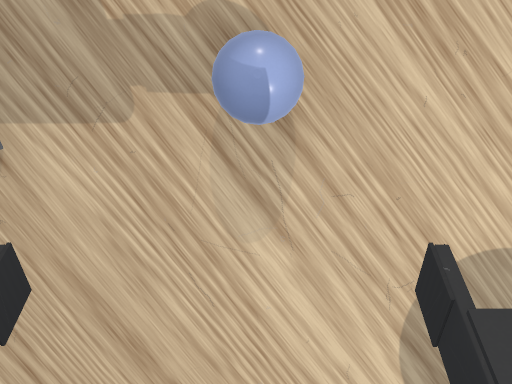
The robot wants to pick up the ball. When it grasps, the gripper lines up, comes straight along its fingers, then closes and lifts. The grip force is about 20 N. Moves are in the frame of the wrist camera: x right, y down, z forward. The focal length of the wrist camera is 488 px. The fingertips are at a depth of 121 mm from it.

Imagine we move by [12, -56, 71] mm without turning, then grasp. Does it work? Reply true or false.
true

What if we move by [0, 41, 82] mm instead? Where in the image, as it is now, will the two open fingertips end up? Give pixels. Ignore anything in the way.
[116, 334] and [354, 334]

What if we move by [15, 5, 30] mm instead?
[115, 266] and [435, 266]

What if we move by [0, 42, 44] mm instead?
[84, 370] and [376, 371]

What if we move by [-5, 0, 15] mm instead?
[29, 258] and [384, 258]

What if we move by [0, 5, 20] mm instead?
[55, 272] and [397, 272]
